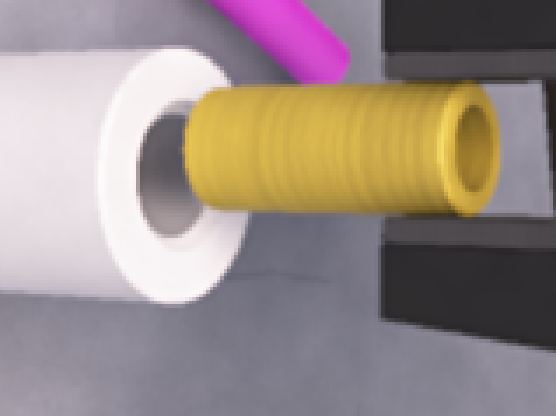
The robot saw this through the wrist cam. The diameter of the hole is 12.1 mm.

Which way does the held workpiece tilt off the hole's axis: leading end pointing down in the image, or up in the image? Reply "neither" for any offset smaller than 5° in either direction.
neither
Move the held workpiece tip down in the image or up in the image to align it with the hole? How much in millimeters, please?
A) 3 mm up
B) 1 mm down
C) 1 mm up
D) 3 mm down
D
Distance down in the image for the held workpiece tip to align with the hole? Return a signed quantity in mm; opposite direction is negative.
+3
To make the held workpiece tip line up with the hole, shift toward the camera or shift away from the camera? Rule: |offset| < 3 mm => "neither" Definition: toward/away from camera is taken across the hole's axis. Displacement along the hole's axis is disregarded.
neither
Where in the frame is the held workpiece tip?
(221, 148)
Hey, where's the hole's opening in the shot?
(183, 175)
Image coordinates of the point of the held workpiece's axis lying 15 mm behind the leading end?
(358, 148)
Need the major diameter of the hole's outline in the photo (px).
125 px
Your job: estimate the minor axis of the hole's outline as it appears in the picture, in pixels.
75 px
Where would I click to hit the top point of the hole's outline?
(184, 112)
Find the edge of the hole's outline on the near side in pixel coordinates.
(144, 175)
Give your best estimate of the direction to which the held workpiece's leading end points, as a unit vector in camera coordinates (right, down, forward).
[-0.86, 0.00, 0.51]
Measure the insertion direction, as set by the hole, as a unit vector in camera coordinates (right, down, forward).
[-0.85, -0.01, 0.52]
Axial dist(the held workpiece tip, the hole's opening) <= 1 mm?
no
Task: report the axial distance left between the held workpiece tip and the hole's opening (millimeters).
4 mm
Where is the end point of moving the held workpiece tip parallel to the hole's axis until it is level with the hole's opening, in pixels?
(186, 148)
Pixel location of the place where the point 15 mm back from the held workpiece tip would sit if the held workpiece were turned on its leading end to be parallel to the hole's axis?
(357, 149)
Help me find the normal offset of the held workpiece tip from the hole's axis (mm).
3 mm
